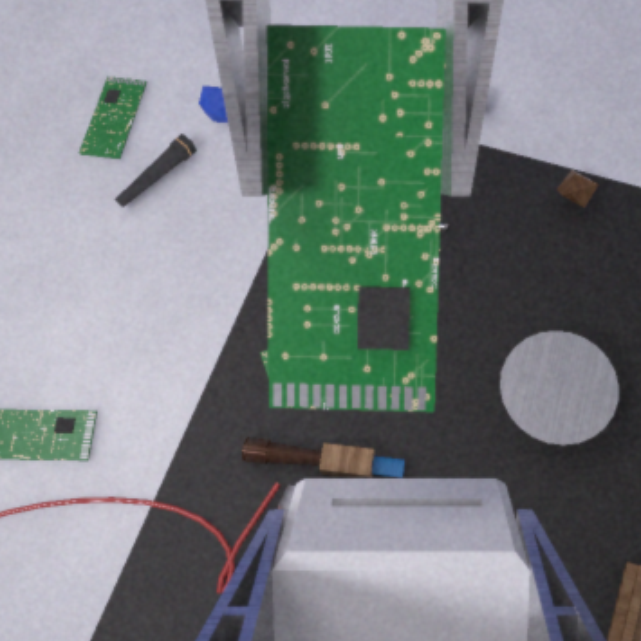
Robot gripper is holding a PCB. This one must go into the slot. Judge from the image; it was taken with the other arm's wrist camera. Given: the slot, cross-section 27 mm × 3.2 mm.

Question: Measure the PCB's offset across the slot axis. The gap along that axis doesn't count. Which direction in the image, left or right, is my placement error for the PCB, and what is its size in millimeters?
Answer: Left, 9.0 mm

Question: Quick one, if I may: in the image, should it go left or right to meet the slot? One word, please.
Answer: right

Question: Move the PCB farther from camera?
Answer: Yes

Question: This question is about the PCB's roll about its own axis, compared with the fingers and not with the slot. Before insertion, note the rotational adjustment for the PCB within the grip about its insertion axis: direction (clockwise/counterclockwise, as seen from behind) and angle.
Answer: Counterclockwise, 5.2°

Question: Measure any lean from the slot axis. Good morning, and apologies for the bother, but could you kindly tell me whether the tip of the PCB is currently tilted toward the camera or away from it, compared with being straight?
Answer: Toward

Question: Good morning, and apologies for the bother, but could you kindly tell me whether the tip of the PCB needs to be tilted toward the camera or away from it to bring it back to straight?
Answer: Away

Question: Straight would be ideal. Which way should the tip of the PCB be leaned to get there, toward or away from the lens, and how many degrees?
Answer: Away from the lens, 1.8°
